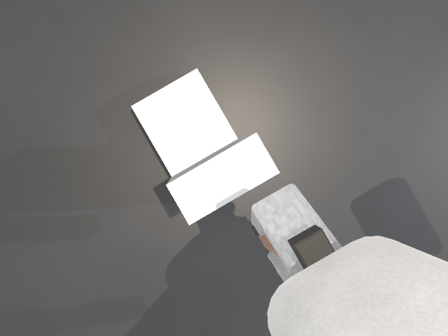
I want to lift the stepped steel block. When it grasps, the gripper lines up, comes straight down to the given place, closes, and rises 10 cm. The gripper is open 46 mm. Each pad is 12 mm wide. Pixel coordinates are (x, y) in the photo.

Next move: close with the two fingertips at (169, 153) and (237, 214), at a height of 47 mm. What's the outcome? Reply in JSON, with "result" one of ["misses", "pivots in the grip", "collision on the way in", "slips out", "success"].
{"result": "pivots in the grip"}
